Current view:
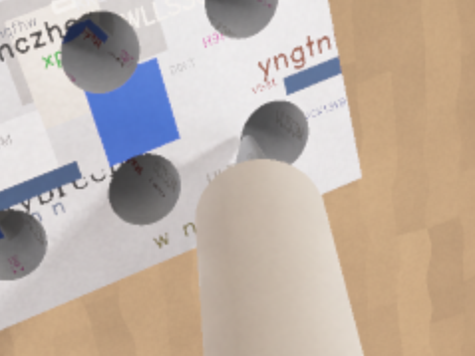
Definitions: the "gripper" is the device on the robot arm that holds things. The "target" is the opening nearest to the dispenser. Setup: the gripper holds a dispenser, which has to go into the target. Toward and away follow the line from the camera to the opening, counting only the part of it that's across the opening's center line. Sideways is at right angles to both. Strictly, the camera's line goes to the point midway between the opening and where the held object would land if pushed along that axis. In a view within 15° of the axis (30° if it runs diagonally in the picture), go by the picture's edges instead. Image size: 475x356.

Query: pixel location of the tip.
(247, 142)
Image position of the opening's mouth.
(275, 136)
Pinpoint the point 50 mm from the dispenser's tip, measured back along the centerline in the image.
(274, 303)
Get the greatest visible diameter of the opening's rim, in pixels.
75 px
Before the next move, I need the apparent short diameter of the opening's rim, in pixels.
64 px
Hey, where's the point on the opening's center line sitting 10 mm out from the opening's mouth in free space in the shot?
(299, 158)
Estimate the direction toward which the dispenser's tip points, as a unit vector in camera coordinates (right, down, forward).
[-0.09, -0.59, 0.80]
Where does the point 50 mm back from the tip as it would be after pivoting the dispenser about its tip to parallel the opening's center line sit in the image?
(395, 276)
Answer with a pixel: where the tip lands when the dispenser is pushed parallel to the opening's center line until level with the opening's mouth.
(238, 133)
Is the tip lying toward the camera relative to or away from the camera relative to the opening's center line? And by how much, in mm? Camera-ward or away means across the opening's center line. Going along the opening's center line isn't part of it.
Toward, 5.5 mm
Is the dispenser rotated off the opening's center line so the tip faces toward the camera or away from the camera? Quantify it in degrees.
Away, 12 degrees
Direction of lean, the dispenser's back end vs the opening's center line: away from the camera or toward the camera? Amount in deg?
Toward, 12 degrees
